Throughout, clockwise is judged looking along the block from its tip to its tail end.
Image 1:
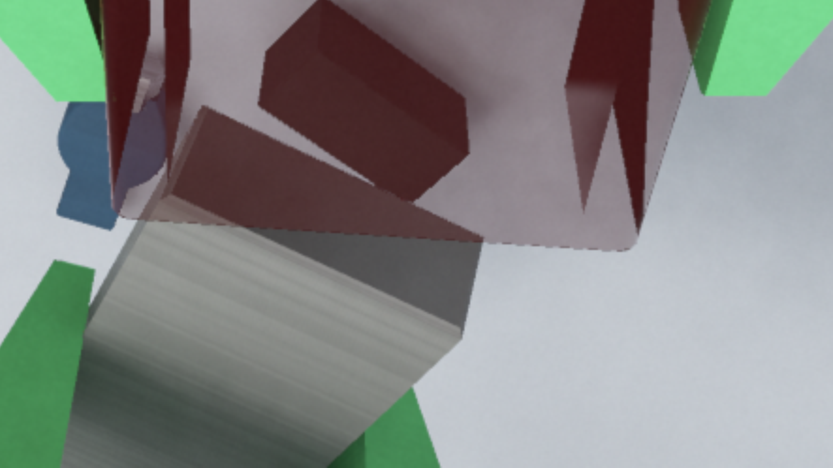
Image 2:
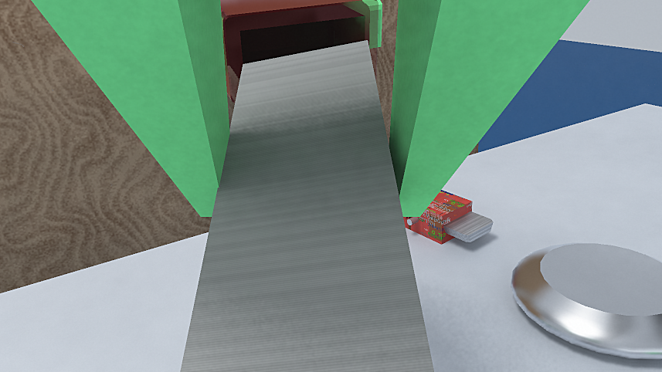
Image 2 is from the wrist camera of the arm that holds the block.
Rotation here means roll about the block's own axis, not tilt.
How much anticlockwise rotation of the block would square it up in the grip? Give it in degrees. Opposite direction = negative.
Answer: +11
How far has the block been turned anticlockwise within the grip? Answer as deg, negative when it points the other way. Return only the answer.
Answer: -11
